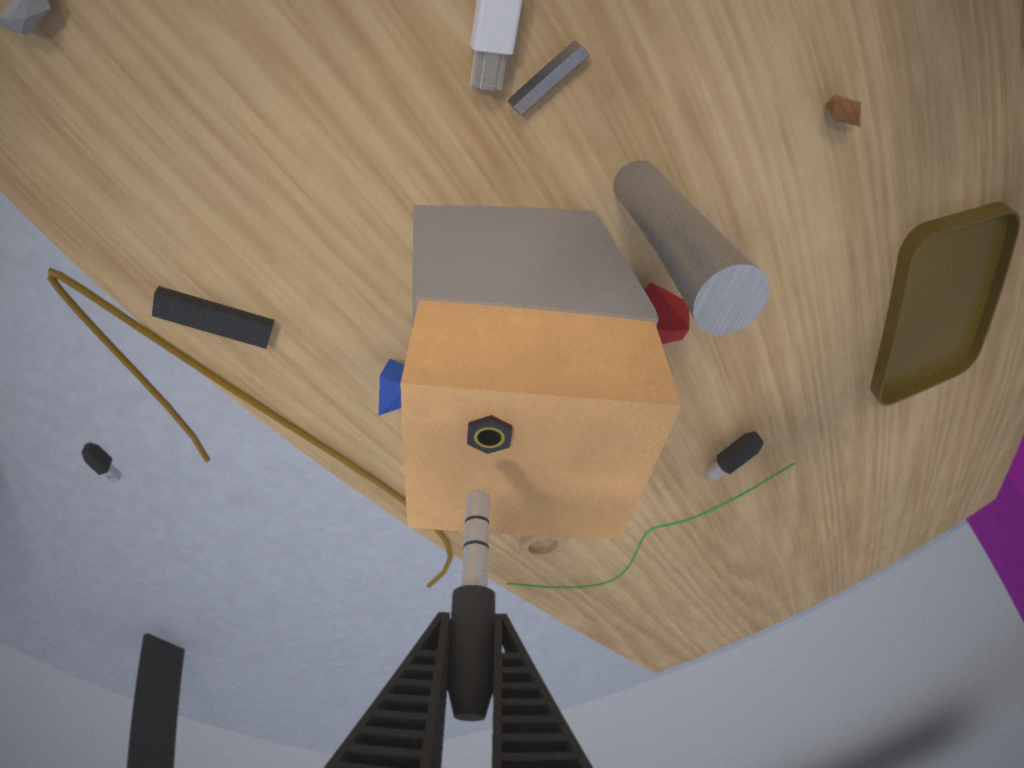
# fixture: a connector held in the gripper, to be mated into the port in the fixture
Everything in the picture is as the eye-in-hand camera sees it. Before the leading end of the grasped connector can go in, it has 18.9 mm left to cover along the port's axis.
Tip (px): (478, 494)
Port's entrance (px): (489, 437)
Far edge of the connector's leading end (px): (478, 499)
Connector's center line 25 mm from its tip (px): (474, 576)
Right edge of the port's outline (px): (501, 438)
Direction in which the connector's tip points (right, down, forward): [0.00, -0.68, 0.74]
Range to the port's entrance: 16.2 cm
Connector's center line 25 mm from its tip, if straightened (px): (474, 576)
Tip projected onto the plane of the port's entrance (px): (480, 442)
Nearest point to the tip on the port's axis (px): (487, 490)

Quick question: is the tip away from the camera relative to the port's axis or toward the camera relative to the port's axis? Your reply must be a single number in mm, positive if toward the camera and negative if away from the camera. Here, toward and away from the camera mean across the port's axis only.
-2.2
